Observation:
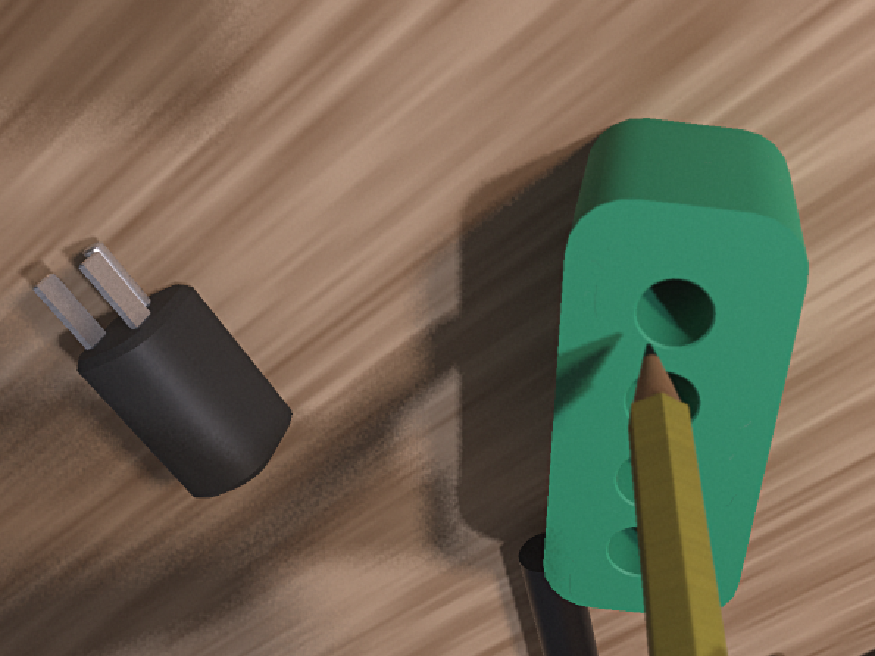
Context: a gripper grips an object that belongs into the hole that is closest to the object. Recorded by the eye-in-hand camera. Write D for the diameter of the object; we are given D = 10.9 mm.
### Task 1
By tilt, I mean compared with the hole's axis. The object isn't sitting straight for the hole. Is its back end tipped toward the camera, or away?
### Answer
Away
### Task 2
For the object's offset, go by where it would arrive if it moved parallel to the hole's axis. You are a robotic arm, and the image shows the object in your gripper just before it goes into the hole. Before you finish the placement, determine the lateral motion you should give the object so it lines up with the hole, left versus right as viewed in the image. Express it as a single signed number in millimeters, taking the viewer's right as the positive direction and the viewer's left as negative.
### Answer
+4.4 mm
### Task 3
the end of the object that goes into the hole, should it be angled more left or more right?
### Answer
right
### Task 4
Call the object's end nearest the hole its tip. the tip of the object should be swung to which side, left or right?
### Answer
right
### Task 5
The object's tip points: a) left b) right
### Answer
a
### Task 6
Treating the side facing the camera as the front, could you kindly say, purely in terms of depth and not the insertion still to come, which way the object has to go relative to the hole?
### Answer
Toward the front
